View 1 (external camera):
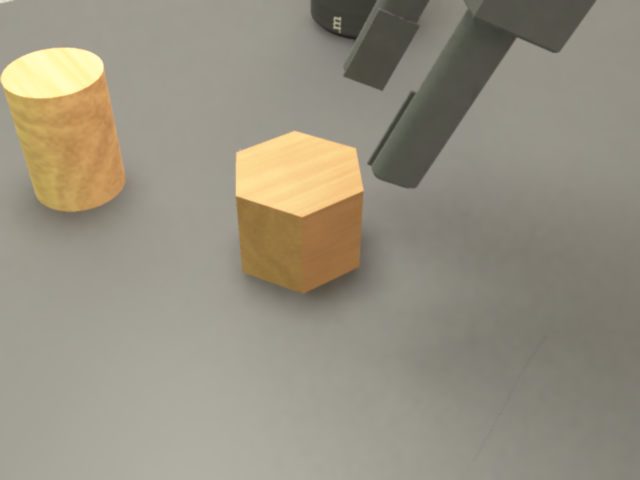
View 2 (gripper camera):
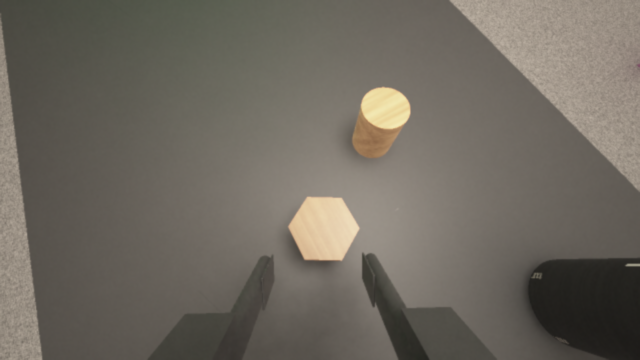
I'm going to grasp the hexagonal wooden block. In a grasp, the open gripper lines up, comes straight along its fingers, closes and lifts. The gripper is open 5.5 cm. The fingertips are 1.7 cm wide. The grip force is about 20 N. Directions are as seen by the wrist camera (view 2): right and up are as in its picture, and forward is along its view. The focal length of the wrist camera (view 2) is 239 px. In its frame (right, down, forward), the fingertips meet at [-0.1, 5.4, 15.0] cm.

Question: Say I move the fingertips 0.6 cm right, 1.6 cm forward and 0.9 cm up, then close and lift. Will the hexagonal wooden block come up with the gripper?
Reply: No.

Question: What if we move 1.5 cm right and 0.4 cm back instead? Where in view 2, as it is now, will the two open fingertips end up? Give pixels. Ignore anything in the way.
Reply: [296, 269] and [386, 267]

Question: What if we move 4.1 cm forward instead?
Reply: [284, 248] and [352, 247]

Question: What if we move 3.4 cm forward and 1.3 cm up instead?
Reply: [282, 234] and [354, 233]

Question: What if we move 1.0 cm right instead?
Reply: [290, 267] and [378, 265]

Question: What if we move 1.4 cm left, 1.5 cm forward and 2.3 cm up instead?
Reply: [257, 226] and [337, 225]

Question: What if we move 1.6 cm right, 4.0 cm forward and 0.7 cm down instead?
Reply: [304, 258] and [373, 256]

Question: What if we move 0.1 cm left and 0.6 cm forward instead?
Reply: [274, 264] and [358, 262]
